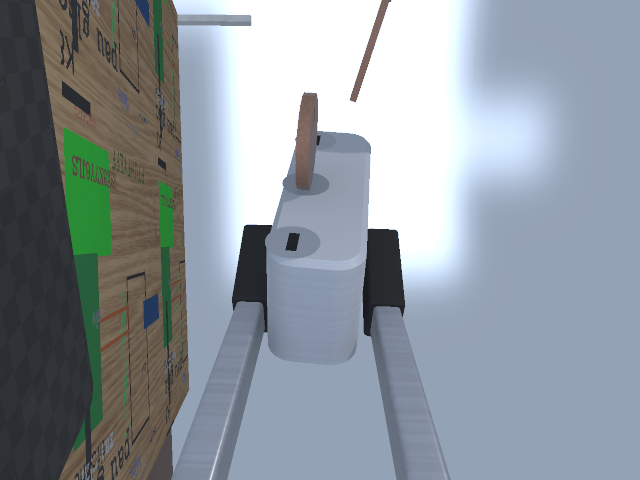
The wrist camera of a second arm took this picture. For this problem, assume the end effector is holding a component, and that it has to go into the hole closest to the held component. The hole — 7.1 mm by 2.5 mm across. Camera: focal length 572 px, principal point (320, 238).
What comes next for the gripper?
Tilt the component's tail end 14.4° left and 12.9° to the near side, pivoting on its leading end. Move the component 10.5 mm left and 4.2 mm to the near side. Then push it straight in.
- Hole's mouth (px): (315, 140)
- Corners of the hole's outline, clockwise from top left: (312, 135), (320, 135), (318, 145), (310, 144)
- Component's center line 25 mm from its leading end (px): (380, 15)
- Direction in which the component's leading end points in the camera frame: [-0.30, 0.88, 0.37]
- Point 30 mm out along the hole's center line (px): (319, 40)
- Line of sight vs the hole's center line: 64.8°
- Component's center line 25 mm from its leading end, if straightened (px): (359, 14)
